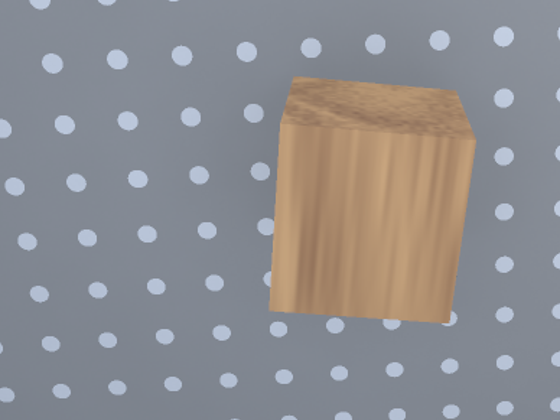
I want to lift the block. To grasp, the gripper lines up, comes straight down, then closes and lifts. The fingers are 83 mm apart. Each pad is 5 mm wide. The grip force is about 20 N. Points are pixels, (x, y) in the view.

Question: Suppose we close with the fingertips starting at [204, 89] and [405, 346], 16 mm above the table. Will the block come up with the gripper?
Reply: No.
